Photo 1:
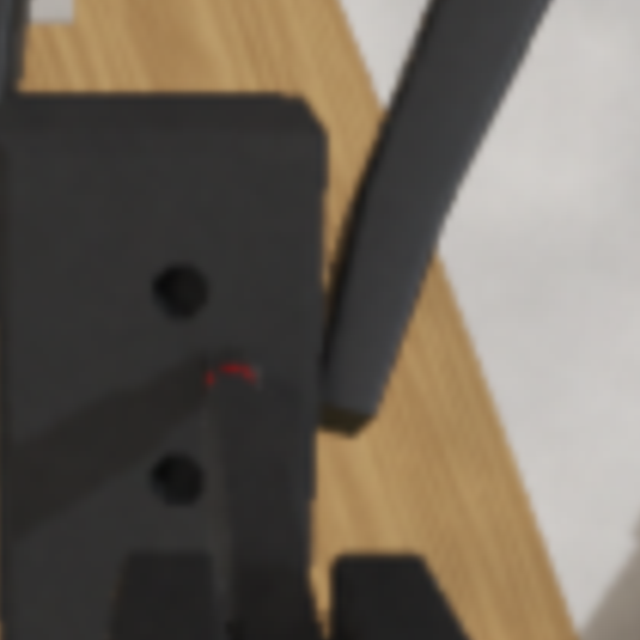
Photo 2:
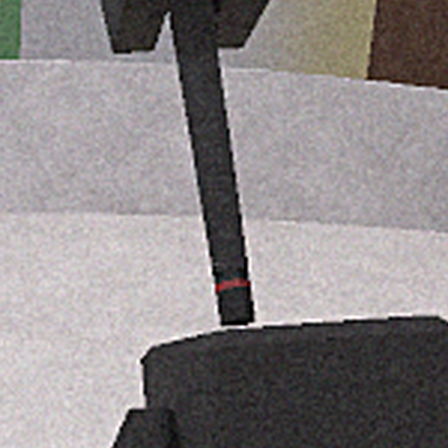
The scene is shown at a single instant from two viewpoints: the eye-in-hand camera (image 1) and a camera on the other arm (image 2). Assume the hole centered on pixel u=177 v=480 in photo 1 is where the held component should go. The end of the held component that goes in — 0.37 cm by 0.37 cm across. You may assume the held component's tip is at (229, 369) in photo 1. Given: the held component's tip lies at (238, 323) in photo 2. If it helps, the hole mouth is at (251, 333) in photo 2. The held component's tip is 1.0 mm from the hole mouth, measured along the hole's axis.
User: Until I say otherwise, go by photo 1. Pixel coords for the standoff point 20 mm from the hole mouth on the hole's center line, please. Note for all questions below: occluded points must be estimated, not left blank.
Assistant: (186, 584)

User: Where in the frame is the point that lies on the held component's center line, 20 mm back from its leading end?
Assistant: (248, 513)

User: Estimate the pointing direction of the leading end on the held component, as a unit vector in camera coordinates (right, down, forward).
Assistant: [-0.03, -0.59, 0.80]

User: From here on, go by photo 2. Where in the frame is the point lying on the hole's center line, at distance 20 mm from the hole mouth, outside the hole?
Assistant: (234, 160)

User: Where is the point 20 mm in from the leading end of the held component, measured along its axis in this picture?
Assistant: (211, 146)

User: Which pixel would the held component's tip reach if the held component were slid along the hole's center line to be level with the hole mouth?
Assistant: (239, 332)

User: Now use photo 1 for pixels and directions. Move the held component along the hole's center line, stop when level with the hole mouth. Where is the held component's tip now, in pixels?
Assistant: (228, 365)

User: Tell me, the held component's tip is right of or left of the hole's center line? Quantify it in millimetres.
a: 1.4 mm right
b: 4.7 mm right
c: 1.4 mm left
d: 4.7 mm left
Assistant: b

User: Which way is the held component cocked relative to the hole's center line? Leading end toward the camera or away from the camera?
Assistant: Toward

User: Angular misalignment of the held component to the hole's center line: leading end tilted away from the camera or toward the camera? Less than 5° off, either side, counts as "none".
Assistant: Toward

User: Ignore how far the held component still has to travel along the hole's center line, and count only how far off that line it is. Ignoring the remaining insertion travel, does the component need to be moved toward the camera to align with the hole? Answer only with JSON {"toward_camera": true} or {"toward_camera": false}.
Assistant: {"toward_camera": false}

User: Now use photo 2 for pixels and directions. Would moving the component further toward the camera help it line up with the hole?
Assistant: No

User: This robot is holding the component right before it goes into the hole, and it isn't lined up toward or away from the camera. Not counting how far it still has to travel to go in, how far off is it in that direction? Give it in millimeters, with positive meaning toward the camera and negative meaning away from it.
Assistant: +9.2 mm
